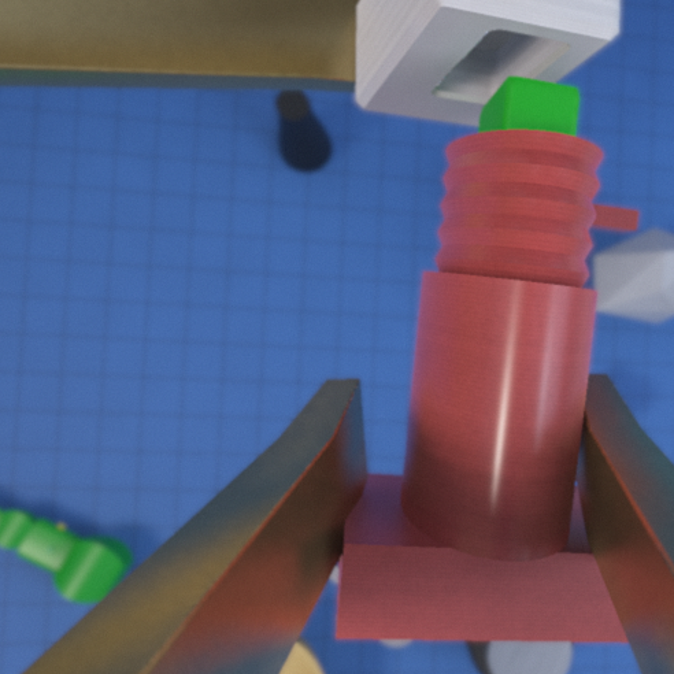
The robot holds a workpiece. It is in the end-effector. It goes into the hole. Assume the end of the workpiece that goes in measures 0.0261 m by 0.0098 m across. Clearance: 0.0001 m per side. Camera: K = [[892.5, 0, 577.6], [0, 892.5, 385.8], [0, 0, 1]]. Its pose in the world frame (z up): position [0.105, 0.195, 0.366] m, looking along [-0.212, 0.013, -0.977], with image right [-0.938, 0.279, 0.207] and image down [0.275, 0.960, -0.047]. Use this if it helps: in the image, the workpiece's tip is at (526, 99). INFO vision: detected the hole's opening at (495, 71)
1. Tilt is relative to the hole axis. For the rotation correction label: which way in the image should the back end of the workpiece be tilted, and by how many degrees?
Right, 5.6°
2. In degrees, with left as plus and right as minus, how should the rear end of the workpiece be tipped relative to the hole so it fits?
-5.6°
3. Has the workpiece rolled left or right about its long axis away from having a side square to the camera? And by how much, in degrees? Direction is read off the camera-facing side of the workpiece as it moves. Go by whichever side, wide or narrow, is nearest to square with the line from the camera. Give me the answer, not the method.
9.8 degrees right
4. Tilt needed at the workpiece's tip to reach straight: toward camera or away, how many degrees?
Away, 6.7°
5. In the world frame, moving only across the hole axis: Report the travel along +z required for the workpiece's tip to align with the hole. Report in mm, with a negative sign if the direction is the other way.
+1
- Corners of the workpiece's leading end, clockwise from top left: (509, 74), (580, 87), (540, 118), (481, 108)
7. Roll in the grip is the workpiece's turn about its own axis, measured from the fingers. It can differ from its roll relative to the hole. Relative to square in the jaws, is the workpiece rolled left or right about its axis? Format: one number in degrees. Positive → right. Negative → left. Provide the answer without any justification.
+9.6
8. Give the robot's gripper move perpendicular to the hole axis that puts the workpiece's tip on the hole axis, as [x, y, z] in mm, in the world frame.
[4.4, -1.3, 1.2]
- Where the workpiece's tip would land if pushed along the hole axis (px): (526, 77)
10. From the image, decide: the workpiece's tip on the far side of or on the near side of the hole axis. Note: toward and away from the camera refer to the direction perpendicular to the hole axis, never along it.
Far side
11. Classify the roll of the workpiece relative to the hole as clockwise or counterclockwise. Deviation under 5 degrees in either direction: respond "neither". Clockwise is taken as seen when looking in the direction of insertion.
Counterclockwise
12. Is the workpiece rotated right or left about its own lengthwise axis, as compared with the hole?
Left
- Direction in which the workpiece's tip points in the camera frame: [0.12, -0.99, -0.10]
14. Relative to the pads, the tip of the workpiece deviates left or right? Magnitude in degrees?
7.5 degrees right
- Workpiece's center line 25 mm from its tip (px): (507, 276)
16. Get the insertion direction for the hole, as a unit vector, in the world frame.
[-0.29, -0.96, 0.04]
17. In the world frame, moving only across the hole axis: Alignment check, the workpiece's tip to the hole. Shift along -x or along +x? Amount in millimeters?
4 mm +x
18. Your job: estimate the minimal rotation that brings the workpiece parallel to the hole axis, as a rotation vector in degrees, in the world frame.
[7, -2, 5]
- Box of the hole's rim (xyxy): [433, 30, 568, 104]
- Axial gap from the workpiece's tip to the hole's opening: 3 mm
